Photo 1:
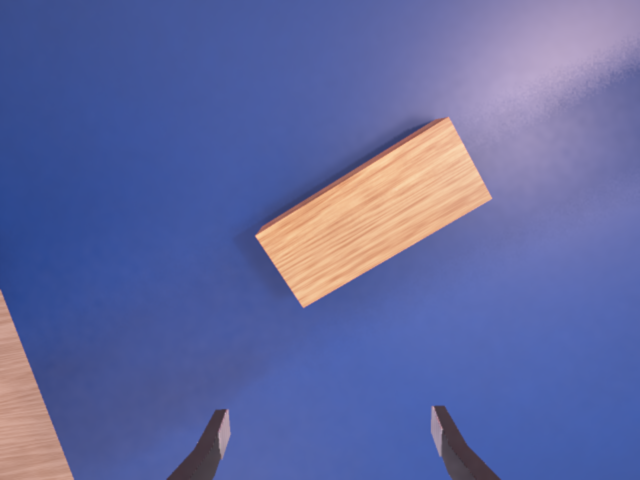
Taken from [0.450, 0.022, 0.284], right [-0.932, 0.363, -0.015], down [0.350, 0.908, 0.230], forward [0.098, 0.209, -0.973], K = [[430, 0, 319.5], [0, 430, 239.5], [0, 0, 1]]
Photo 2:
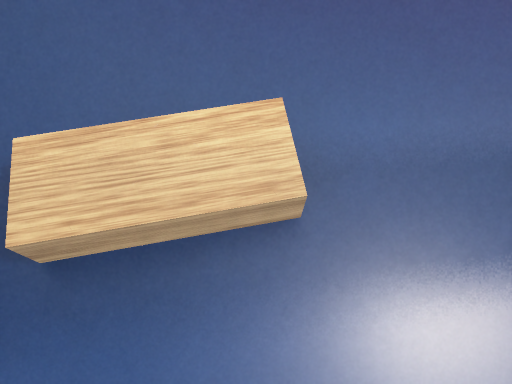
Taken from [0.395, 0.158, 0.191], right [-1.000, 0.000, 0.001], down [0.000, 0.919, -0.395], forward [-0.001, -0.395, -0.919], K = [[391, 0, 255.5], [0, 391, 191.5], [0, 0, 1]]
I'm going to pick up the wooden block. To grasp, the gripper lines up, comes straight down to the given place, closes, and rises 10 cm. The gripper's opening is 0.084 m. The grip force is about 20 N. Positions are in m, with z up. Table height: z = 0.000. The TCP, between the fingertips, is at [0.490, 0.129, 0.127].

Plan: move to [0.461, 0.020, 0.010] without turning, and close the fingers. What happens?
The fingers miss it, and close on air.

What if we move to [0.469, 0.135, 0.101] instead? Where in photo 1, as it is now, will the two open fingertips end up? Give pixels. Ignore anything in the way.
[286, 383] and [464, 380]

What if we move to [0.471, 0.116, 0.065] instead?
[277, 319] and [431, 315]

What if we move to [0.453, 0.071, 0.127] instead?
[254, 265] and [476, 260]

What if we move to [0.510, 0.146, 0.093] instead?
[222, 417] and [387, 415]

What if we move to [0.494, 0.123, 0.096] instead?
[230, 373] and [404, 370]

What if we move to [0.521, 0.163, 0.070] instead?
[225, 422] and [373, 420]

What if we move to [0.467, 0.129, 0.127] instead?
[279, 404] and [484, 401]
